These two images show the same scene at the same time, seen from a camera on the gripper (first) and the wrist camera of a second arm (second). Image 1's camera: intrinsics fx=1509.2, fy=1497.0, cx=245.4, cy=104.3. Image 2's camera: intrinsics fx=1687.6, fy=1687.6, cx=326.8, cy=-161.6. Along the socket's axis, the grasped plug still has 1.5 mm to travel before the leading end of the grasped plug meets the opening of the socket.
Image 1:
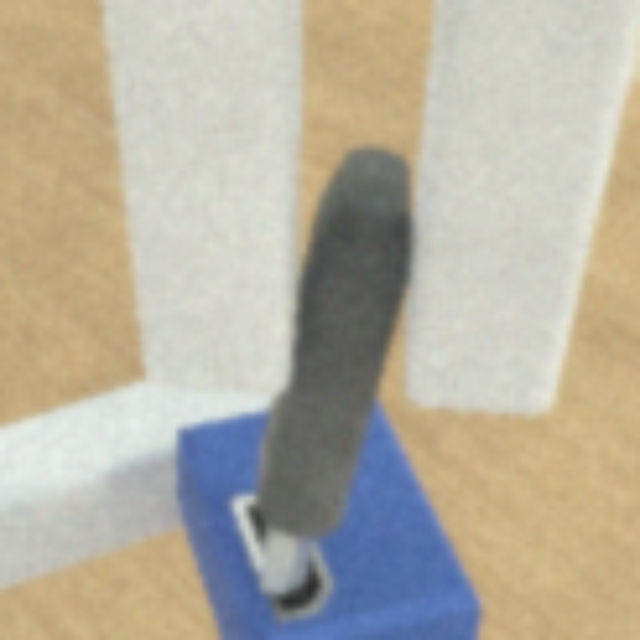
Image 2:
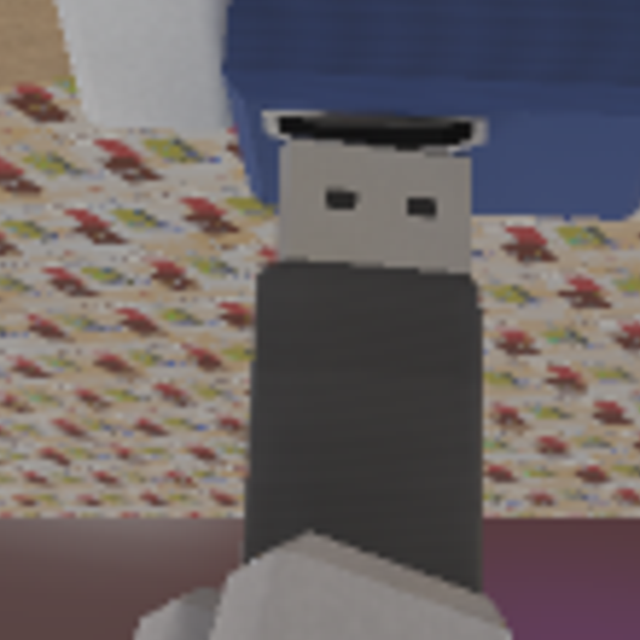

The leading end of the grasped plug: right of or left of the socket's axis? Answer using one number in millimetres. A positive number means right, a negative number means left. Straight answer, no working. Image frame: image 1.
-0.1

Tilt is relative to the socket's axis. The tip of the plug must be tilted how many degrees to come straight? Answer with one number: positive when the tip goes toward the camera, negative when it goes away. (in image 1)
-4°

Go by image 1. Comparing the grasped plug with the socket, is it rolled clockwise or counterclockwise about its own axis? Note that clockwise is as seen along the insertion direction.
Clockwise

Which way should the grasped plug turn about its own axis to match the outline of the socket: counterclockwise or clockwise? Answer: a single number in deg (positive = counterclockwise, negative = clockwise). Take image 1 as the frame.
22

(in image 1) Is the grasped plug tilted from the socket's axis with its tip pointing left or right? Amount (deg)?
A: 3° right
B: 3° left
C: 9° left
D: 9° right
C

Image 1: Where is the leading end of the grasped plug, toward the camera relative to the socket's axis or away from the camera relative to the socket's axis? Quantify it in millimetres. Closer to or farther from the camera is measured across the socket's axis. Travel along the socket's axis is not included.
Toward, 0.1 mm

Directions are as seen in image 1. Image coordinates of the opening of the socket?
[285, 551]

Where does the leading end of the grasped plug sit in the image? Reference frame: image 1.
[284, 543]

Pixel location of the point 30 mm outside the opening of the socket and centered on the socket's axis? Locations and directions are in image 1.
[290, 345]

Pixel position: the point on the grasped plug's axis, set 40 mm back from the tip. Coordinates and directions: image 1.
[362, 238]

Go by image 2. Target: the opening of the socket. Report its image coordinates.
[375, 132]

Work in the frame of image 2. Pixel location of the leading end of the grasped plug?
[372, 150]

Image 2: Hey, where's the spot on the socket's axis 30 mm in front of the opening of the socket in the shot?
[352, 560]

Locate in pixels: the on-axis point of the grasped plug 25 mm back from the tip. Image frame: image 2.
[364, 512]

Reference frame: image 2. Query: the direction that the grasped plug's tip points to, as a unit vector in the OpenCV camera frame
[0.03, -0.92, 0.39]

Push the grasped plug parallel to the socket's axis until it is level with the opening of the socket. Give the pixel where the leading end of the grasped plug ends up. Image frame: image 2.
[373, 131]

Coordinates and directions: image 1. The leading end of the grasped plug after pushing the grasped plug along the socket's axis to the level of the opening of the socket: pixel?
[284, 552]
